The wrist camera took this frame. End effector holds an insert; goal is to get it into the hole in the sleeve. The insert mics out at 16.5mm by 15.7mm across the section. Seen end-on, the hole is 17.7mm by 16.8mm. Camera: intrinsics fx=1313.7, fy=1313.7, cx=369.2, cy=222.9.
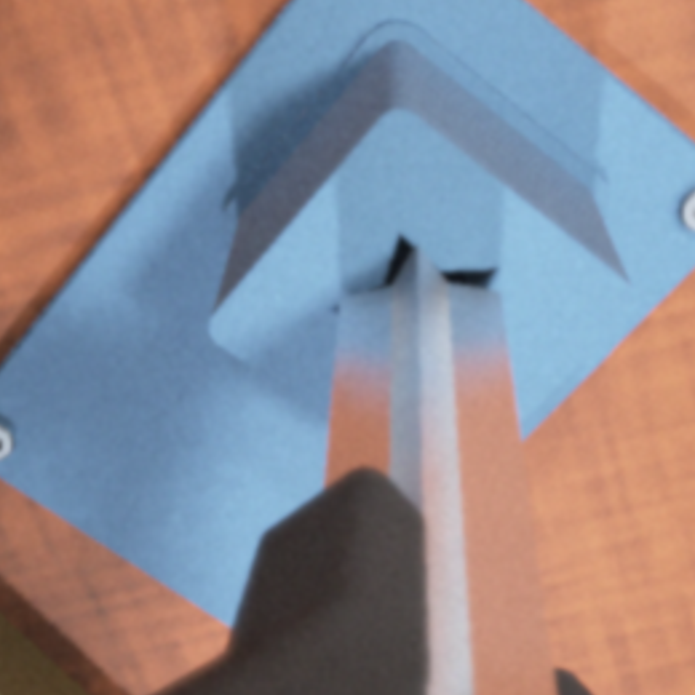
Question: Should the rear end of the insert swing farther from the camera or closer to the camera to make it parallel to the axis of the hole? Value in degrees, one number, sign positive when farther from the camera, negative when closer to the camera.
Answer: -4.2
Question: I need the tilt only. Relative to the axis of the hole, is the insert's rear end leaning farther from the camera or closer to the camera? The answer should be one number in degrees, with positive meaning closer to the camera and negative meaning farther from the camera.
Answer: -4.2
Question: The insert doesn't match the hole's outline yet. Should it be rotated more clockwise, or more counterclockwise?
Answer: It should be rotated more counterclockwise.
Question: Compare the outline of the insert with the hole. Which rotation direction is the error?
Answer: Clockwise
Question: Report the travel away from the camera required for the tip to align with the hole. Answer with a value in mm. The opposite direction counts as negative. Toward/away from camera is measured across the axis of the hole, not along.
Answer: 0
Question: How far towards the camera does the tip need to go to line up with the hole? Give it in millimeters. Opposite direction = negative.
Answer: 0
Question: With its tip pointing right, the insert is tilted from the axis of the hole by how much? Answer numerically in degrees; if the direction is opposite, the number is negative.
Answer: 1.1
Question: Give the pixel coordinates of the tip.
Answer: (421, 317)
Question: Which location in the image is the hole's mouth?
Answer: (421, 313)
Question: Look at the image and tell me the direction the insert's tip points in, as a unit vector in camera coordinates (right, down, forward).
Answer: [0.02, -0.43, 0.90]
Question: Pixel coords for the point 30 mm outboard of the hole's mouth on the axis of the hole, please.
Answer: (430, 469)
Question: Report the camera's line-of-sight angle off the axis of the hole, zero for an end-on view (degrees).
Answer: 25.5
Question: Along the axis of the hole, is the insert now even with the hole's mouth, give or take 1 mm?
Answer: Yes
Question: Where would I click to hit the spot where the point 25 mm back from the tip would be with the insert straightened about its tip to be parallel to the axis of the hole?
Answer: (429, 443)
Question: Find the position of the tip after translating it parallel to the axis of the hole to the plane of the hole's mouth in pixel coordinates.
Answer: (421, 314)
